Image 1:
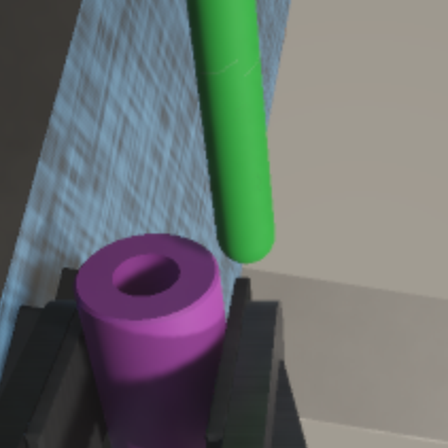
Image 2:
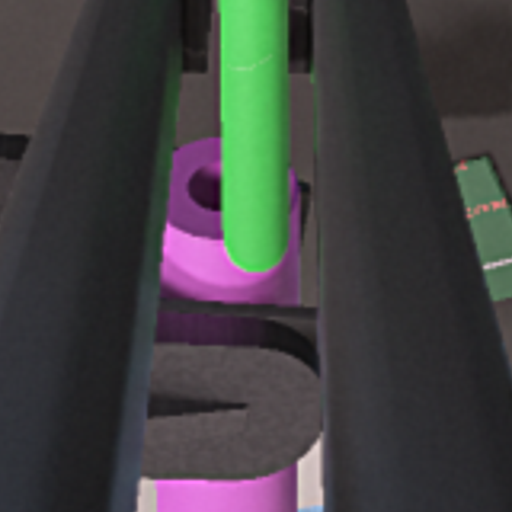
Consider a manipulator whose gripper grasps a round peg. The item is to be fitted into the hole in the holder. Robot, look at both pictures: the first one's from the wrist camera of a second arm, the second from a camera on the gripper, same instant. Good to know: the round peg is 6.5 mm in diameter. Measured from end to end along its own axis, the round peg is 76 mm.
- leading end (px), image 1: (248, 257)
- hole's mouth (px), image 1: (146, 274)
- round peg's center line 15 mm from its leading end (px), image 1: (235, 142)
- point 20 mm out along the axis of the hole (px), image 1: (116, 116)
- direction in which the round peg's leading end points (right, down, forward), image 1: [0.02, 0.74, 0.68]
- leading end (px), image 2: (256, 262)
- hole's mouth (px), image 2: (222, 185)
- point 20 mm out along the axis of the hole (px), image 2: (220, 21)
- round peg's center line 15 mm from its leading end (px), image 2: (255, 133)
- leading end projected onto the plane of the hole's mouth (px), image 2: (256, 263)
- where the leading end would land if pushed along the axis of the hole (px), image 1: (248, 258)
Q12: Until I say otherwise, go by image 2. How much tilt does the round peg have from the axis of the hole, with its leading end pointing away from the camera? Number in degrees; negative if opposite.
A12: -0.1
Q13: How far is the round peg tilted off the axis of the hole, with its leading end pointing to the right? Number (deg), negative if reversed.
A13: 0.0
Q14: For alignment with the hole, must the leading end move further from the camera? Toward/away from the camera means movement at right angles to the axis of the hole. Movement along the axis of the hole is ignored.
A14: yes
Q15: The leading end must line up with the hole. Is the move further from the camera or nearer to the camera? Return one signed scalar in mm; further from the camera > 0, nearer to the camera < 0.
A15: 11
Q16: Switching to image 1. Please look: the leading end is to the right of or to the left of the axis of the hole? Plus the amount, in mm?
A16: 11 mm right
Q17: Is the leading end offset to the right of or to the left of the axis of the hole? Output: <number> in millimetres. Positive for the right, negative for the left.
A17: 11
